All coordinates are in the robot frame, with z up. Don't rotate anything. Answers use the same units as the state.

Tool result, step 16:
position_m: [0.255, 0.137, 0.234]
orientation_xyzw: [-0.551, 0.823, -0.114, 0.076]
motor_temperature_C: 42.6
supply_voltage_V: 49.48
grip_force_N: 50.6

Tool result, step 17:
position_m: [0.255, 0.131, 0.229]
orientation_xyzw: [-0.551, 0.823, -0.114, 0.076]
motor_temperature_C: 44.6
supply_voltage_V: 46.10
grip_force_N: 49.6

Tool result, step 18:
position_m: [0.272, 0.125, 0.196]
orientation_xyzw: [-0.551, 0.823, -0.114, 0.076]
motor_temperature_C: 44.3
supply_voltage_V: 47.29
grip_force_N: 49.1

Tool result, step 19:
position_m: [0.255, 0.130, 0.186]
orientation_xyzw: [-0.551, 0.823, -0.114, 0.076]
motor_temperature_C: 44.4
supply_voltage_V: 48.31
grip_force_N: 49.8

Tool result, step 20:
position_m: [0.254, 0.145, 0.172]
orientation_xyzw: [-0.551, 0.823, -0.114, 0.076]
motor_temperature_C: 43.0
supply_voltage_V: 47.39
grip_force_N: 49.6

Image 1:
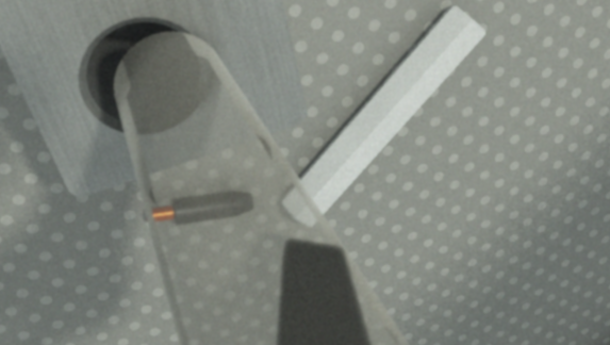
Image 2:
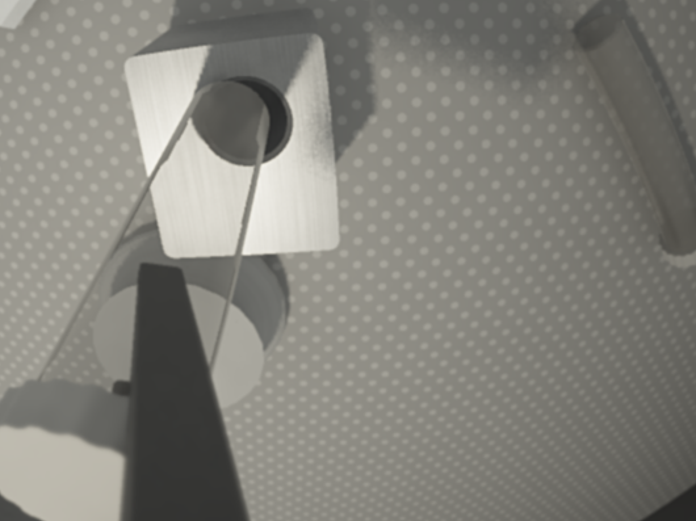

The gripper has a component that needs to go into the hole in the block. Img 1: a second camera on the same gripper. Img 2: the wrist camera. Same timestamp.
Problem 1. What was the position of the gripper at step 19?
[0.255, 0.130, 0.186]
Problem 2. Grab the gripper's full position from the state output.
[0.254, 0.145, 0.172]
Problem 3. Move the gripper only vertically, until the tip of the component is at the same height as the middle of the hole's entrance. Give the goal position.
[0.254, 0.145, 0.170]
